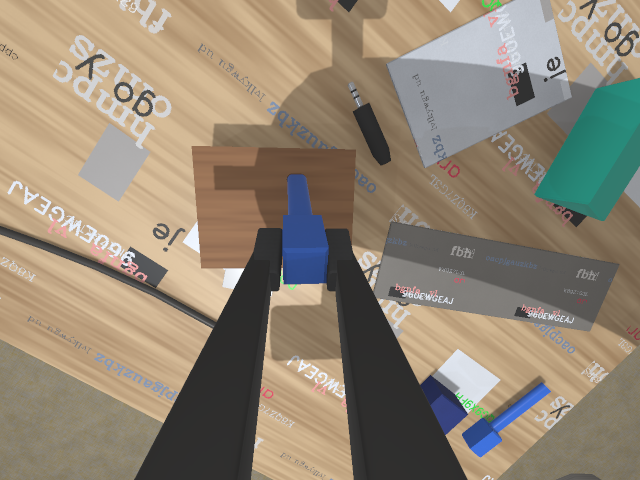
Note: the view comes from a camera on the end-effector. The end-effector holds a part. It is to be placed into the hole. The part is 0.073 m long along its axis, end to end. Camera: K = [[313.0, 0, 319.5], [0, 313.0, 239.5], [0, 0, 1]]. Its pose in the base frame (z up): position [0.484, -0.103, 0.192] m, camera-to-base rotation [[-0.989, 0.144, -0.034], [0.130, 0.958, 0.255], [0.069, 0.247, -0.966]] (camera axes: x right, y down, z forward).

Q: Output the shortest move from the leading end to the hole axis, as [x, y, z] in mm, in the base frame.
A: [0.2, 0.0, 0.0]

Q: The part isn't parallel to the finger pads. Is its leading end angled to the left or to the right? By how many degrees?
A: Left, 3 degrees

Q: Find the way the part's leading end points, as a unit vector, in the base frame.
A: [-0.01, -0.29, -0.96]

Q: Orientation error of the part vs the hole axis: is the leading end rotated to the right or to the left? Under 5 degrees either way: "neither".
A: neither

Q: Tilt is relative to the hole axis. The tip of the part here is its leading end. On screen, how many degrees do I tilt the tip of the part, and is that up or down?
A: 17°, down

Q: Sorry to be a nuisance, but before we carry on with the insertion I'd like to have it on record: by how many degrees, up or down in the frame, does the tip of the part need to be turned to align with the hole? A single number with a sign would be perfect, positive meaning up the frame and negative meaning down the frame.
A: -17°

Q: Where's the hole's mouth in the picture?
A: (296, 179)

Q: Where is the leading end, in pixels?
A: (296, 179)

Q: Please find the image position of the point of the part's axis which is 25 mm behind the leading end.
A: (299, 200)

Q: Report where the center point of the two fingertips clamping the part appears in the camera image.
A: (303, 237)

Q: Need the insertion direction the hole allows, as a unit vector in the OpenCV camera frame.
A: [-0.07, -0.25, 0.97]

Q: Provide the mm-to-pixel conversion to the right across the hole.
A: 2.1

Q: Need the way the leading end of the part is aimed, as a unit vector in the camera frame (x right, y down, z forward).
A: [-0.10, -0.52, 0.85]

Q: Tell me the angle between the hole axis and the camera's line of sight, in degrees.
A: 3 degrees

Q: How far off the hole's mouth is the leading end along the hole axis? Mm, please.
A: Can't tell exactly from nearly end-on: probably 0 to 4 mm. A side view would help.

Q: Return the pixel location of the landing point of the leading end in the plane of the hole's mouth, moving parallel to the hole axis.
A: (296, 179)
